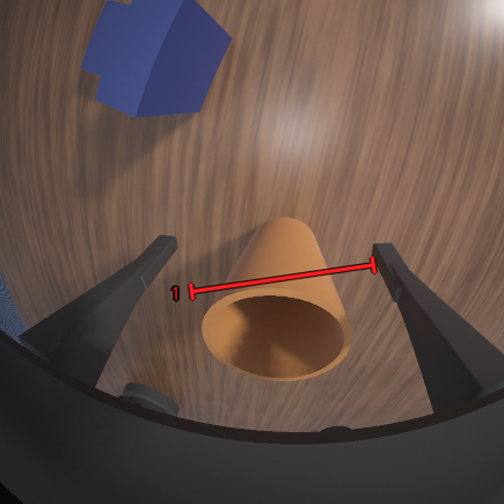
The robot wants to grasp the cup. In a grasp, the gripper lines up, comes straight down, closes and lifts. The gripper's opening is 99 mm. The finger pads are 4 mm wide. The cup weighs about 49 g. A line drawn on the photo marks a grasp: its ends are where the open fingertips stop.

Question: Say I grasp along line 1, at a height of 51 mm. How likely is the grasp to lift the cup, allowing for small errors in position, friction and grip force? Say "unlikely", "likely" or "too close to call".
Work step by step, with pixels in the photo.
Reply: Open fingertips: [191, 291] and [373, 265]
Way in: clear.
The fingers overlap it by 35 mm from their tips.
Width at the pads: 62 mm
Once gripped, the pads press on it about 10° from head-on.
Weight: about 49 g
Center of mass: [281, 283], 8 mm horizontally from the middle of where it's gripped
The pads can hold that.
Answer: likely
